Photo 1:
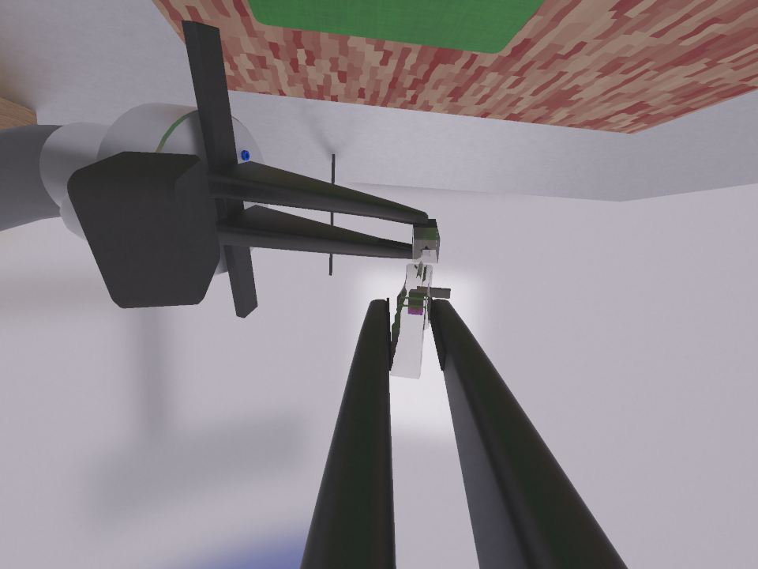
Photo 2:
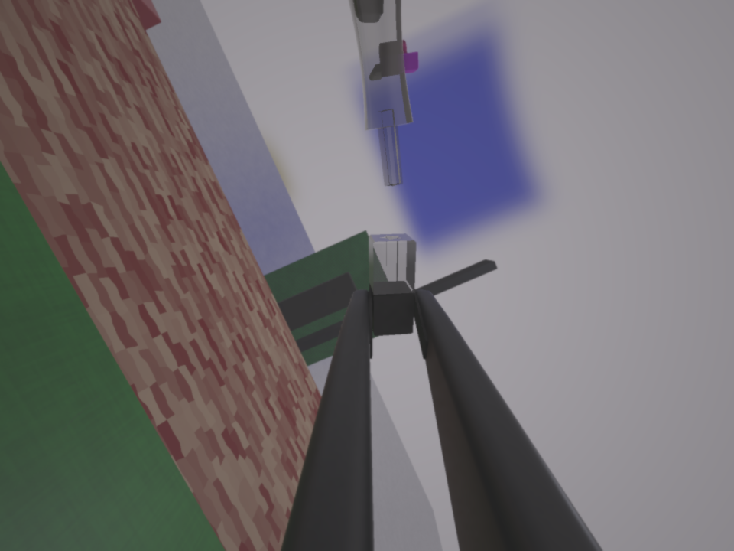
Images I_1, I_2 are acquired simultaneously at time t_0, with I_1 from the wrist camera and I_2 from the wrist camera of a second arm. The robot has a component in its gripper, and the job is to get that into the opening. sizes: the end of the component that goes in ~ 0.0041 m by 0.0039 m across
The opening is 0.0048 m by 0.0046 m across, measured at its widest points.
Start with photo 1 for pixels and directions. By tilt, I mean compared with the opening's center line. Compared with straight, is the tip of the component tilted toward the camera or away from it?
The tip is tilted 9° away from the camera.

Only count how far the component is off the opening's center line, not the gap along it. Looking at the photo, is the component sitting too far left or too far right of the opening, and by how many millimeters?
Too far left, 2.3 mm

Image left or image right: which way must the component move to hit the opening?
Image right

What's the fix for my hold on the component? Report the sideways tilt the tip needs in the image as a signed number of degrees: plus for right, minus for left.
-4°
